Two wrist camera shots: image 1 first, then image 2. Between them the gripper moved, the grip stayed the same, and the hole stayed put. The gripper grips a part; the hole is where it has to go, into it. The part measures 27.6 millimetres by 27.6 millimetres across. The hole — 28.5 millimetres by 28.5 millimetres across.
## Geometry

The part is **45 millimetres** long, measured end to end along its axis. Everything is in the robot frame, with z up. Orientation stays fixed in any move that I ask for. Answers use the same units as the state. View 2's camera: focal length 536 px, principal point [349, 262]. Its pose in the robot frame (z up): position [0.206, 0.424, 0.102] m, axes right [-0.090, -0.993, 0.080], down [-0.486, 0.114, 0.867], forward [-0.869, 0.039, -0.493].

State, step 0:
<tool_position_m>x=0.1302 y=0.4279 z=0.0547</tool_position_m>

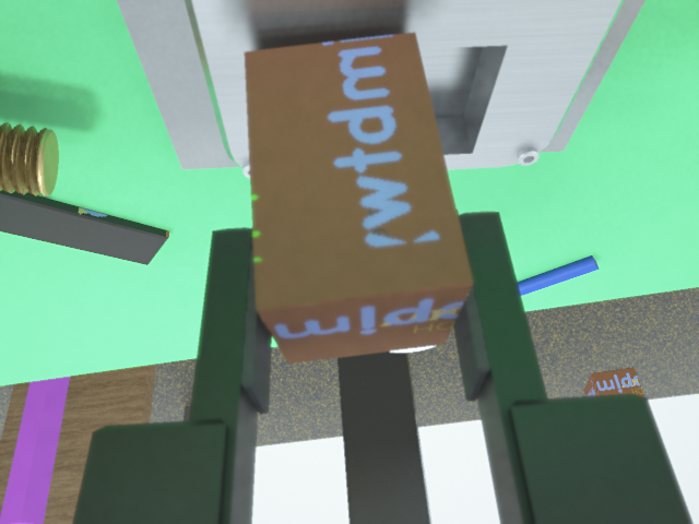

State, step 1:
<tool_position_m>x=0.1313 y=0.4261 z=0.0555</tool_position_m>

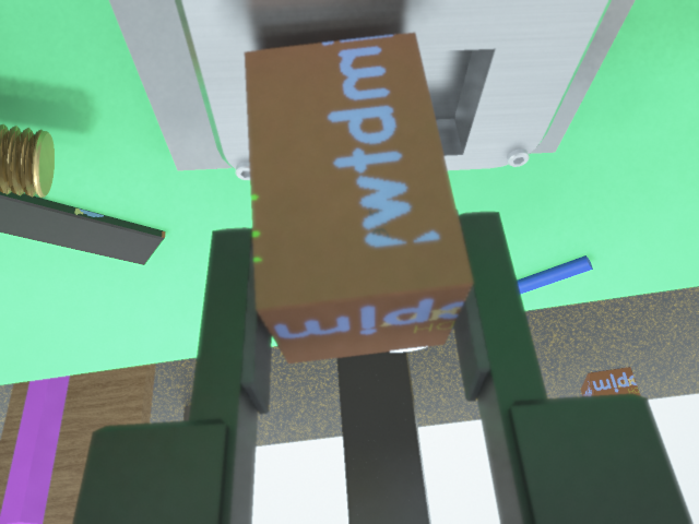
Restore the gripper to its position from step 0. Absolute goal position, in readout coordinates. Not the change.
x=0.1302 y=0.4279 z=0.0547
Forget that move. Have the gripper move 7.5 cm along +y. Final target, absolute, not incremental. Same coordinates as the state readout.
x=0.1313 y=0.5011 z=0.0555
